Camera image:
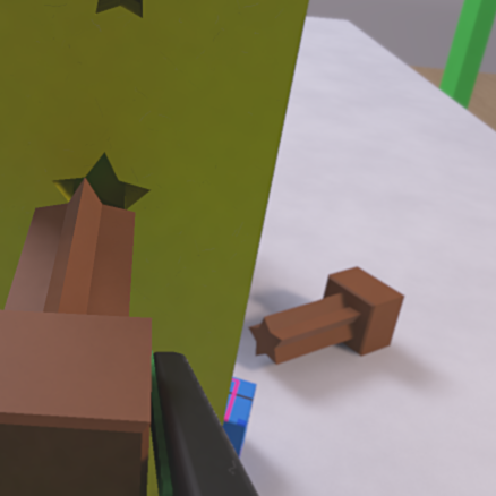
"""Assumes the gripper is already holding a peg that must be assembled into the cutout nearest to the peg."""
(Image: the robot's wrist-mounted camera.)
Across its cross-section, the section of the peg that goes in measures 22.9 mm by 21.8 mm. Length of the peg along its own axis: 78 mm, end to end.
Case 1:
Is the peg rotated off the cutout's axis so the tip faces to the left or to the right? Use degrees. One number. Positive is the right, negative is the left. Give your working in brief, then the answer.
Tip at (85, 224)
50 mm back along its center line: (59, 369)
If it were straight, that would be at (74, 360)
The difference has a component of 14.9 px to the left
At about 5.86 px/mm, that's 14.9 / 5.86 = 2.5 mm
Its back end leans asin(2.5 / 50) = 3° that way, so its tip points to the right
Final answer: 3
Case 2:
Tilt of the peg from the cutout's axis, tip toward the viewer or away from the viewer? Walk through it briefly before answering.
If it were straight, the peg would be seen about 28° from end-on
It's seen about 30° from end-on
Its back end leans 30 - 28 = 2° away from the viewer, so its tip points toward the viewer
Final answer: toward
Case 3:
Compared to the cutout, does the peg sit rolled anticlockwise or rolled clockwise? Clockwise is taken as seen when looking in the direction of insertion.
anticlockwise
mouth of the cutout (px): (99, 199)
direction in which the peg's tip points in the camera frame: [0.09, -0.43, 0.90]
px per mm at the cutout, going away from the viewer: 3.6
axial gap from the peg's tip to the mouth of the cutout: 13.9 mm
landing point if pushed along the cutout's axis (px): (87, 198)
